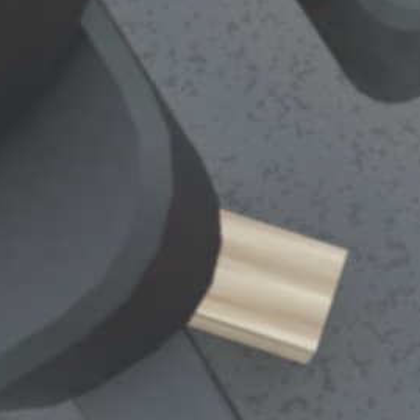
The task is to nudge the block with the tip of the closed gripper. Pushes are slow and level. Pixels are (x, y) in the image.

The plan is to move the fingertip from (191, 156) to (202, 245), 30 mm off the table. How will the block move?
It slides, and turns counterclockwise by about 25° (seen from above).
